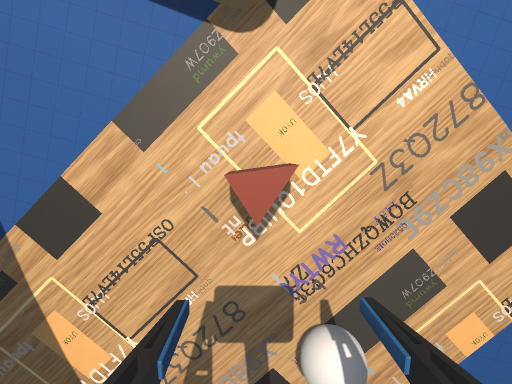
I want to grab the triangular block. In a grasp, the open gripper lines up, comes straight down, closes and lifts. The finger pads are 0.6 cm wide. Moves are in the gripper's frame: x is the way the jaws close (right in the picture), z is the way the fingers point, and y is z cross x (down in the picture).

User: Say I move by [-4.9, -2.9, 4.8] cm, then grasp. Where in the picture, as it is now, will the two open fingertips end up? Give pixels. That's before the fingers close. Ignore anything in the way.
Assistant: [127, 214] and [246, 213]

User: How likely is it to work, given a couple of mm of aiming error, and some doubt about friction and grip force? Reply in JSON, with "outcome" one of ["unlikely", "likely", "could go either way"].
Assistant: {"outcome": "unlikely"}
